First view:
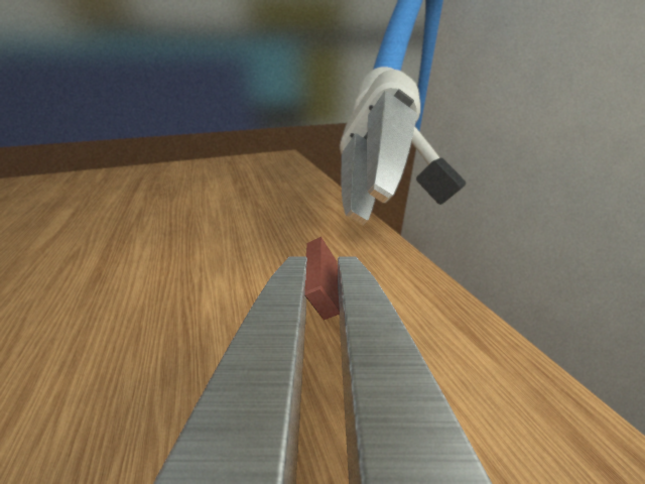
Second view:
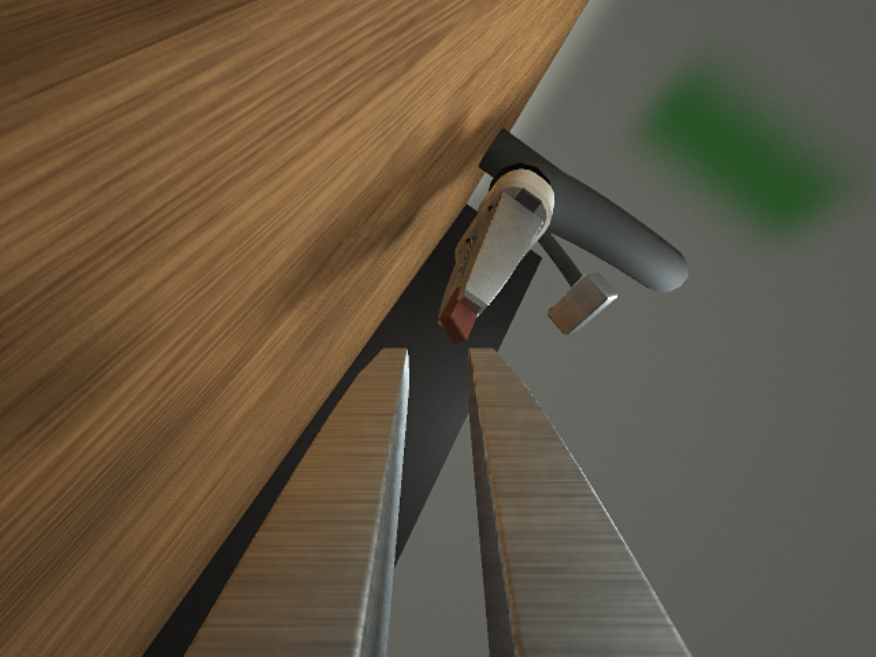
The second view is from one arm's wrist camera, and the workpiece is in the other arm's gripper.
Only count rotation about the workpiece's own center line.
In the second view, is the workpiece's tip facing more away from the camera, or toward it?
Toward
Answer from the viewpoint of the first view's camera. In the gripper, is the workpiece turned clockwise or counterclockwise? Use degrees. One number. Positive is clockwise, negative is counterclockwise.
-28
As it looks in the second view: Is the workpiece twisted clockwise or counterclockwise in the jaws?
Clockwise
